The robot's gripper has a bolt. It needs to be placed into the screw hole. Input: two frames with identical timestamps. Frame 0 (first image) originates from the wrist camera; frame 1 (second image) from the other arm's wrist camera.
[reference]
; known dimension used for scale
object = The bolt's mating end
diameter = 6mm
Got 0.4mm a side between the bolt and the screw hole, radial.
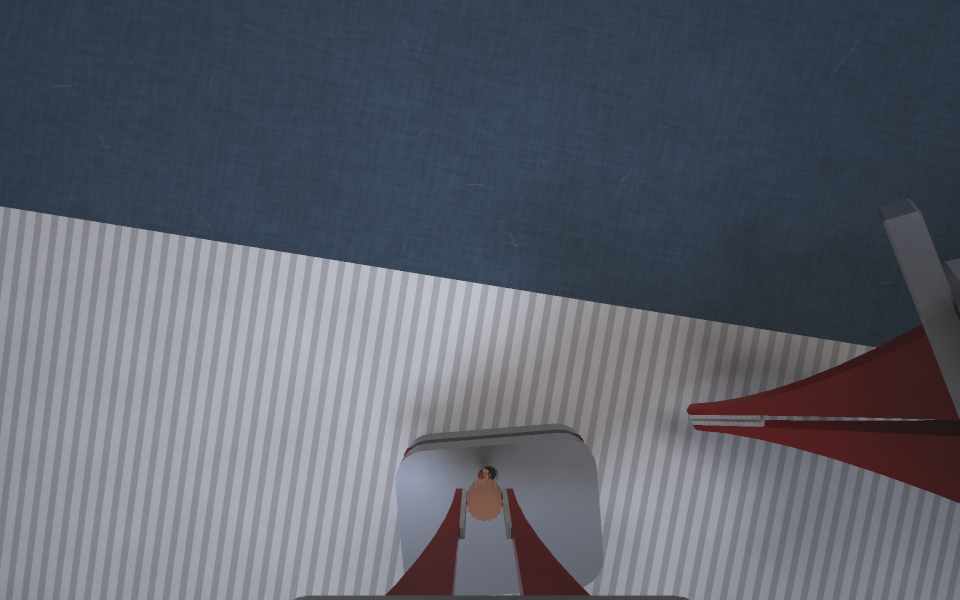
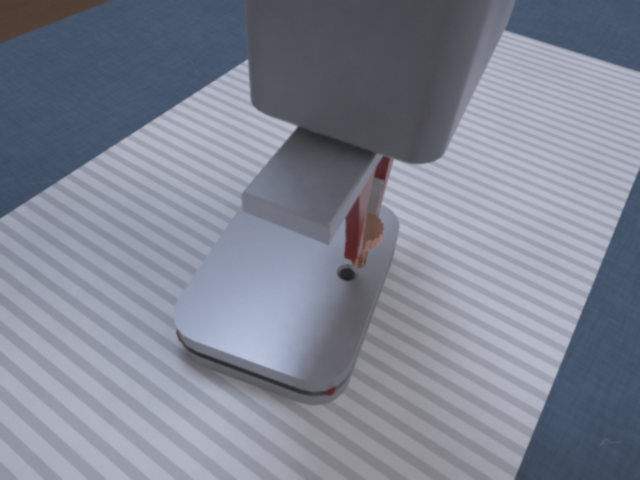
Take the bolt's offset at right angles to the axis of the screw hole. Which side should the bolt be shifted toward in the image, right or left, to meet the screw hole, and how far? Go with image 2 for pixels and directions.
Left, 3.9 mm

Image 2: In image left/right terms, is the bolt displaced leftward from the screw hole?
No

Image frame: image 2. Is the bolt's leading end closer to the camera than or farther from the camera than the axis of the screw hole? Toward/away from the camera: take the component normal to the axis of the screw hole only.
farther

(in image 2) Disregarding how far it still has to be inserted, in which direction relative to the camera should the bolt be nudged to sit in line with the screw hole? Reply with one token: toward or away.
toward
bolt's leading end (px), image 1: [483, 474]
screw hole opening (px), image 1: [488, 475]
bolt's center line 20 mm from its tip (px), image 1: [484, 499]
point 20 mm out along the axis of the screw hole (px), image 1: [490, 500]
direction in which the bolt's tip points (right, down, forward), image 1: [0.00, 0.00, 1.00]
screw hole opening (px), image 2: [347, 272]
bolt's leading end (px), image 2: [358, 262]
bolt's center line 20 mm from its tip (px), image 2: [364, 230]
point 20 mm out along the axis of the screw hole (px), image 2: [351, 240]
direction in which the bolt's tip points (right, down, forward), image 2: [-0.05, 0.64, 0.77]
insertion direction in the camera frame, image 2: [-0.03, 0.65, 0.76]
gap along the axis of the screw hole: 5.6 mm
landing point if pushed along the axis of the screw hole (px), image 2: [357, 271]
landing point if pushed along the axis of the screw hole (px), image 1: [483, 468]

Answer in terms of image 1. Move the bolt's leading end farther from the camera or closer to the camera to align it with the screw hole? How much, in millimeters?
farther, 3.4 mm

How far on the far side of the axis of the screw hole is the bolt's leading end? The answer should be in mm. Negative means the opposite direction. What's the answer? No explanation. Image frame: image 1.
-3.4
